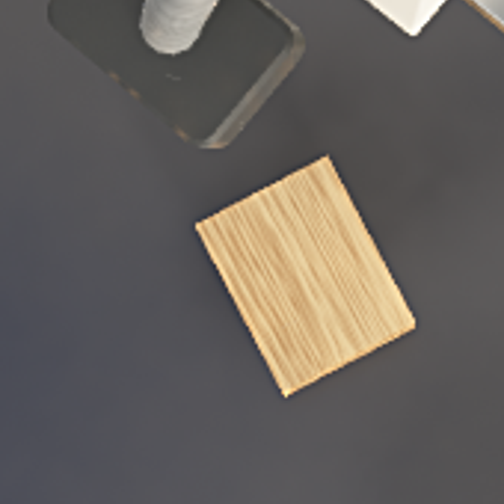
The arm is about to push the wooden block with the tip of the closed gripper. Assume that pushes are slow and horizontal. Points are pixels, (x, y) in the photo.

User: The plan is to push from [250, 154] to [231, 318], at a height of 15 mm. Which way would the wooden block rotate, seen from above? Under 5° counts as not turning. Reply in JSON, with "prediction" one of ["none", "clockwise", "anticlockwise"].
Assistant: {"prediction": "anticlockwise"}
